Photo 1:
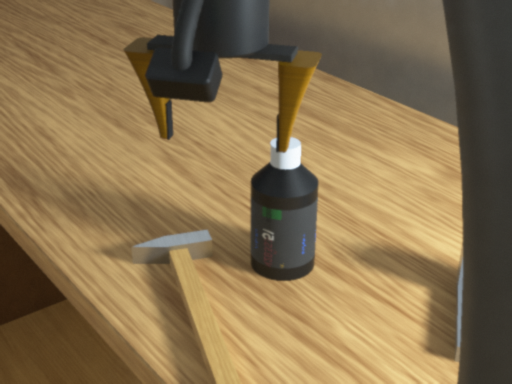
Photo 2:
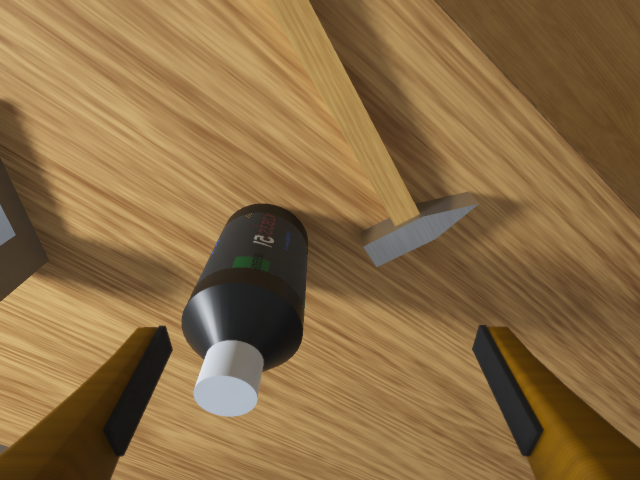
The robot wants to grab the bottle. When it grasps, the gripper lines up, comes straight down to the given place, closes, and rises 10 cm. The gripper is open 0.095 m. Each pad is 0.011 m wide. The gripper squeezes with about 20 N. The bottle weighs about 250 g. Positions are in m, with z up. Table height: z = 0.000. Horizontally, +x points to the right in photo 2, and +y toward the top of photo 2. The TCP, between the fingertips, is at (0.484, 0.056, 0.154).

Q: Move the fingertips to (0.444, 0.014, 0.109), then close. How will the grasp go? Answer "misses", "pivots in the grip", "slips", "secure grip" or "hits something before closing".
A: slips

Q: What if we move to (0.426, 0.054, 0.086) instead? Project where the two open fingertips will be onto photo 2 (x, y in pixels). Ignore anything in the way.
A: (101, 235) and (299, 235)

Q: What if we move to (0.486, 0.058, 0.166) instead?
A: (162, 366) and (502, 365)

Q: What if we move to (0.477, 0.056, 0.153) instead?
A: (149, 336) and (454, 336)

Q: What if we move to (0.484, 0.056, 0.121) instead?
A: (200, 275) and (444, 275)

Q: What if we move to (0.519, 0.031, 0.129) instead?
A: (292, 337) and (527, 336)

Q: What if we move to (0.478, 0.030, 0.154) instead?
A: (170, 391) and (442, 391)

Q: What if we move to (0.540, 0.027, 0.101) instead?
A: (338, 300) and (537, 299)

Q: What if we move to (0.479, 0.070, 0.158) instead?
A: (136, 312) and (474, 311)
